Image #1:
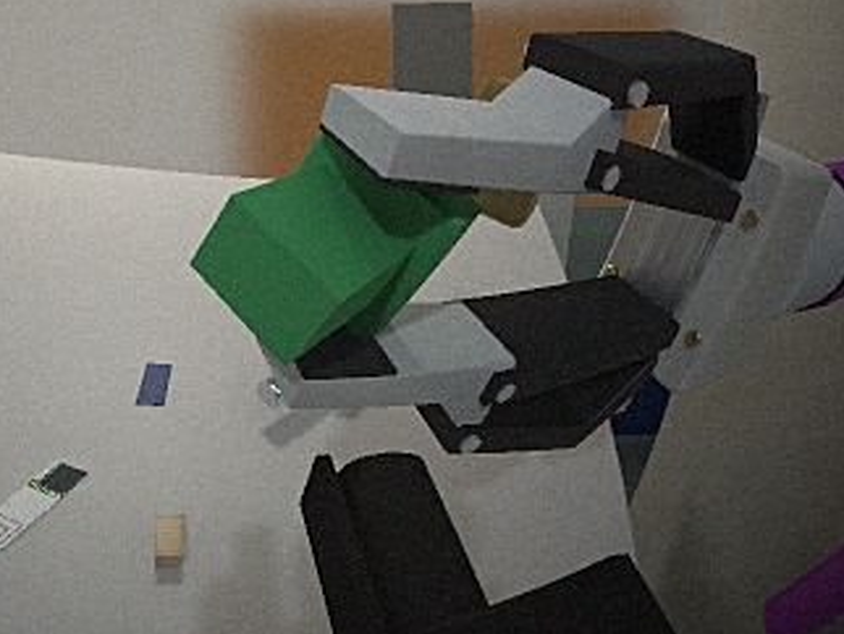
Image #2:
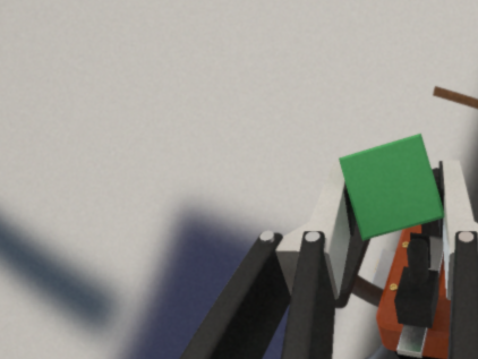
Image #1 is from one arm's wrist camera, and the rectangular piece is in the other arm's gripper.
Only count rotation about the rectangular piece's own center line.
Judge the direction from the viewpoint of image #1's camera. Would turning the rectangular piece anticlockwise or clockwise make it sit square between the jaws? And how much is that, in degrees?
16° anticlockwise
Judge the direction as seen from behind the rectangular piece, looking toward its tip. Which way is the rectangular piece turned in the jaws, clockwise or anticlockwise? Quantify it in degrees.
16° anticlockwise
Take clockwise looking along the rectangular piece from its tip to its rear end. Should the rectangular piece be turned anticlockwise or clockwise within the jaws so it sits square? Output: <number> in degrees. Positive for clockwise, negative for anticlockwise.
-16
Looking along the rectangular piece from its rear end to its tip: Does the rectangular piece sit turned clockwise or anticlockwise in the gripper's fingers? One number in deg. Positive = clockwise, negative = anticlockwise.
-16
